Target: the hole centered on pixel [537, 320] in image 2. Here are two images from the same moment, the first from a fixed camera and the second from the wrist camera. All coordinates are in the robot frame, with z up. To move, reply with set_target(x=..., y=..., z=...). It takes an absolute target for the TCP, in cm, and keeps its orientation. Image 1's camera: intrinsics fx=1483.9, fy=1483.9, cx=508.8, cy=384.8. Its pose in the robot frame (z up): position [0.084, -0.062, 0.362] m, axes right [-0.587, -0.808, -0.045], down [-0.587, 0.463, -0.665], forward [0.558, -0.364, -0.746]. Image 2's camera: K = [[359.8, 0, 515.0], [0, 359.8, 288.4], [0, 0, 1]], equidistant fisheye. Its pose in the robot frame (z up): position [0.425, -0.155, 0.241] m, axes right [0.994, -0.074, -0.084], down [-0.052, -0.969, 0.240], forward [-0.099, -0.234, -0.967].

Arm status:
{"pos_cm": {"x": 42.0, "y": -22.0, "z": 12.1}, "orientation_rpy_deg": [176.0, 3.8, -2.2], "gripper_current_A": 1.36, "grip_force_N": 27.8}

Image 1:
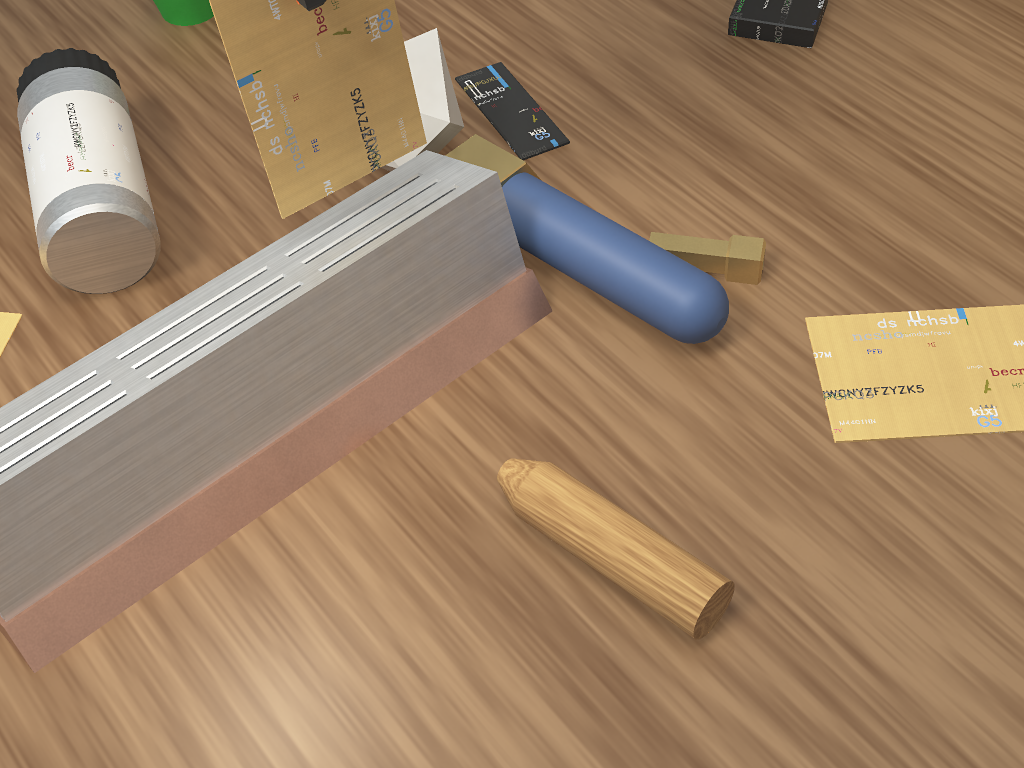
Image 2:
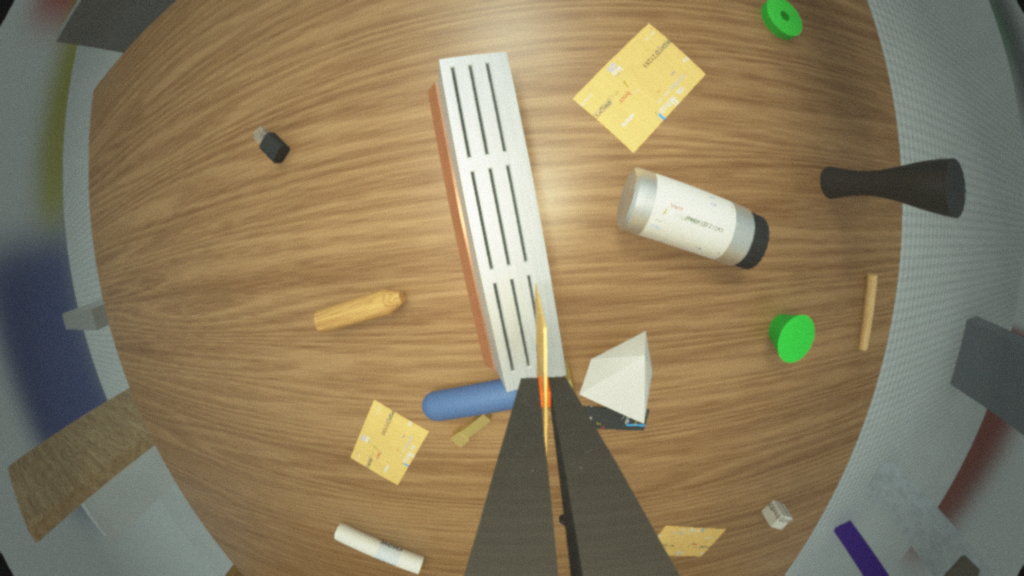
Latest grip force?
27.8 N

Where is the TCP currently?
{"x": 42.0, "y": -22.0, "z": 12.1}

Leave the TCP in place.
set_target(x=42.0, y=-22.0, z=12.1)
